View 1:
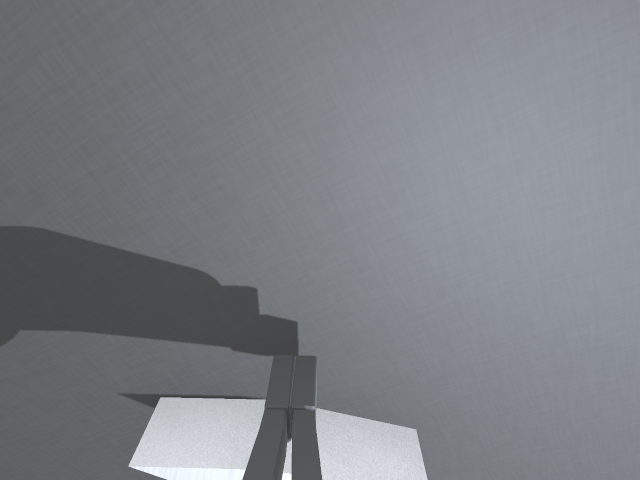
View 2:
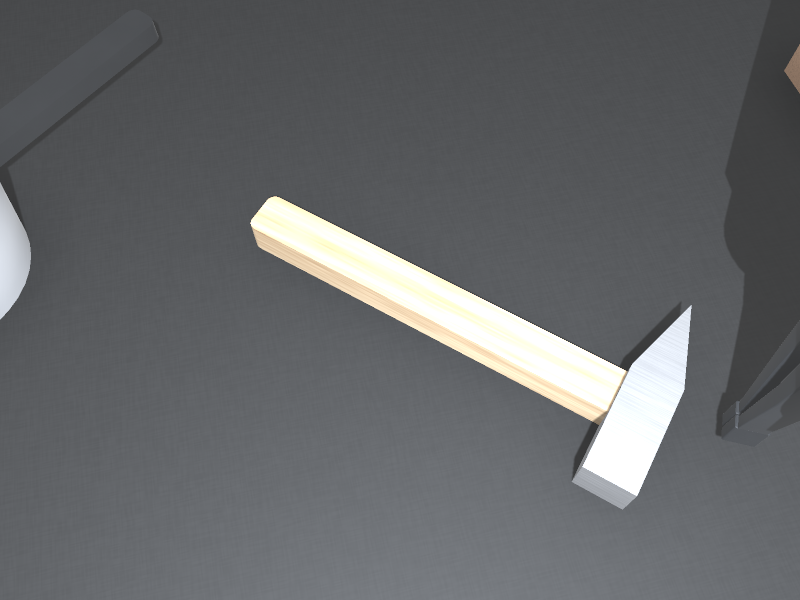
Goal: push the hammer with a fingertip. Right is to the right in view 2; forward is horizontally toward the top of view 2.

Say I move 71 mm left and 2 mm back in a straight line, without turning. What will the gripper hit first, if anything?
The hammer
